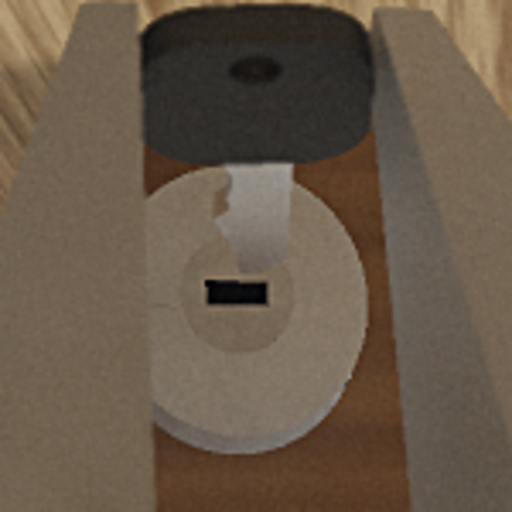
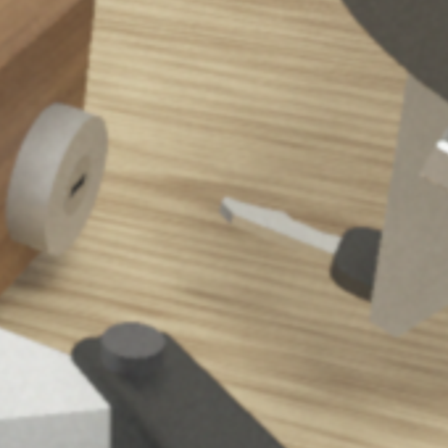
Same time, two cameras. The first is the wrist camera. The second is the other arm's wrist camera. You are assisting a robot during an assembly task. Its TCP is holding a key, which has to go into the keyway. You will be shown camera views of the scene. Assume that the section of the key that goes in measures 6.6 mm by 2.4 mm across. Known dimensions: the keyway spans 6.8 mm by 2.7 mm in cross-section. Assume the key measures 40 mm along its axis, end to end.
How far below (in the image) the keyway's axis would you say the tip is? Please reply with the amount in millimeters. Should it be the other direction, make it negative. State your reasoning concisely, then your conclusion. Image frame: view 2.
Tip at (221, 204), keyway at (77, 185)
Gap along the axis ≈ 28.3 mm
Pushed straight in, it lands at (81, 159)
Its miss has a component of 25.9 px toward the top of the picture
Scale that way ≈ 5.14 px/mm
Offset = 25.9 / 5.14 = 5.0 mm
Answer: -5.0
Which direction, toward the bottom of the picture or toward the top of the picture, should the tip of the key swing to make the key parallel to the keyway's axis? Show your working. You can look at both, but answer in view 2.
Tip at (221, 204)
20 mm back along its center line: (328, 246)
If it were straight, that would be at (329, 239)
The difference has a component of 7.6 px toward the bottom of the picture
At about 5.58 px/mm, that's 7.6 / 5.58 = 1.4 mm
Its back end leans asin(1.4 / 20) = 4° that way, so its tip points toward the top of the picture
Answer: down
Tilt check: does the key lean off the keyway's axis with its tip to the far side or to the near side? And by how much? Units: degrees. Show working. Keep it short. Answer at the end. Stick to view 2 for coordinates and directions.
If it were straight, the key would be seen about 77° from end-on
It's seen about 83° from end-on
Its back end leans 83 - 77 = 6° to the far side, so its tip points to the near side
Answer: near side, 6°
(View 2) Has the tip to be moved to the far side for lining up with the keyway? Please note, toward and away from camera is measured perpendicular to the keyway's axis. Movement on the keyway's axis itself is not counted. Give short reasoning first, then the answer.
View 2: tip at (221, 204), keyway at (77, 185)
View 1: tip at (248, 260), keyway at (237, 293)
Let g be the gap along the axis, d the offset away from view 2's camera, and s the offset downward in view 2
s ≈ -5.0 mm
In view 2 it looks 26.1 mm out along the axis: 0.95 g + 0.31 d = 26.1
In view 1 it looks 0.5 mm across the axis (right is positive): -0.94 d + 0.34 s = 0.5
Solving: g = 28.2 mm, d = -2.3 mm
Answer: yes
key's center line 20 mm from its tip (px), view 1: (251, 154)
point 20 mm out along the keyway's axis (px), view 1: (248, 230)
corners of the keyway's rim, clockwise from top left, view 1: (205, 280), (267, 281), (268, 306), (206, 305)
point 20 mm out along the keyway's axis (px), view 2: (174, 217)
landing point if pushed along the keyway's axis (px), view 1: (232, 346)
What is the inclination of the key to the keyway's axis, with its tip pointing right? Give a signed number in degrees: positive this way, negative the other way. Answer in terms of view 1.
4
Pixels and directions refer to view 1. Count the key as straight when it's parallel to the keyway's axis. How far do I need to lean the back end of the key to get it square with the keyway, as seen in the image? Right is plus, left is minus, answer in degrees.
4°
